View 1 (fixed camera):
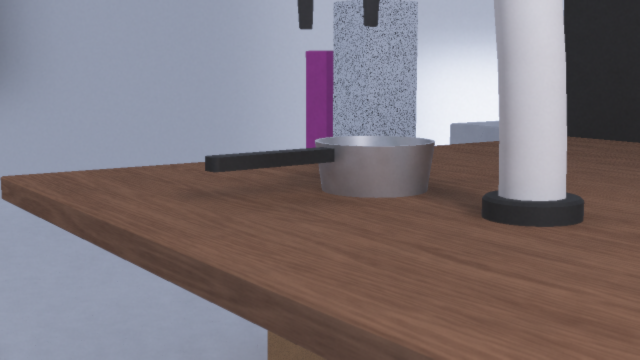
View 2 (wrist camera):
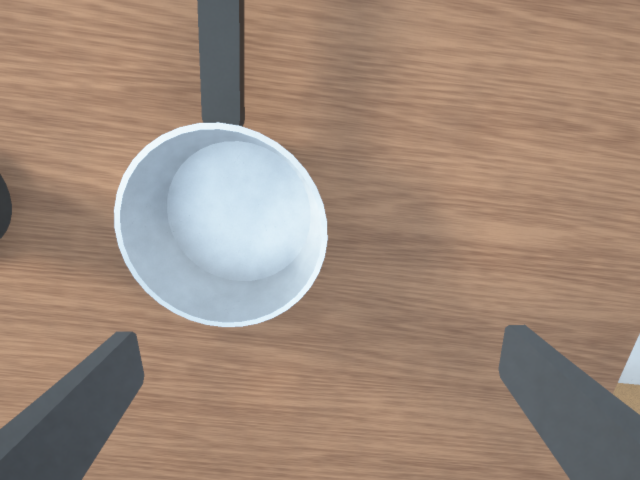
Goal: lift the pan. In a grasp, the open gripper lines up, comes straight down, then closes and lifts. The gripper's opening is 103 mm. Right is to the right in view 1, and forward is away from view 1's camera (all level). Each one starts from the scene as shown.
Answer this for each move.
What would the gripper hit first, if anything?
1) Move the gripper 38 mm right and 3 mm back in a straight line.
Nothing
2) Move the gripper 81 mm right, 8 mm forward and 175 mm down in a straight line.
The pan
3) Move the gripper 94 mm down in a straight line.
Nothing
